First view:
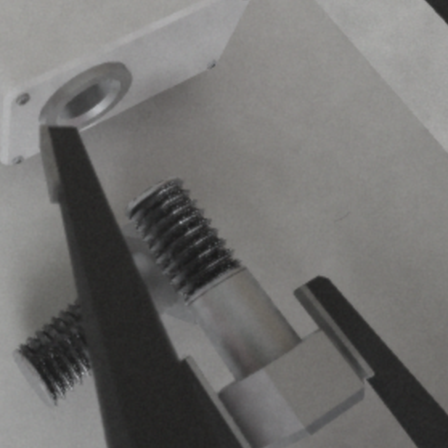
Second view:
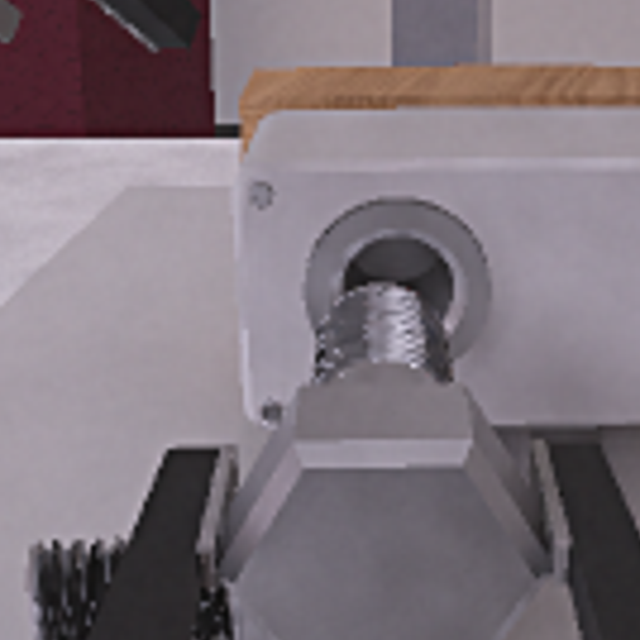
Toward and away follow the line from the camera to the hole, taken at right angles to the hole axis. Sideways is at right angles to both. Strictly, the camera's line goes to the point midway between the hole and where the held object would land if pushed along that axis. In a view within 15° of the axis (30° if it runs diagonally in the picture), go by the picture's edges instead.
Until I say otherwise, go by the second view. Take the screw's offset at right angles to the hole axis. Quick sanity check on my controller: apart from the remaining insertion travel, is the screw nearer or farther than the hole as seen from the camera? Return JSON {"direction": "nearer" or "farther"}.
{"direction": "nearer"}

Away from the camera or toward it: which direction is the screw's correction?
Away from the camera.

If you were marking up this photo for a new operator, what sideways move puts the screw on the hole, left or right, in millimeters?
Right, 3 mm
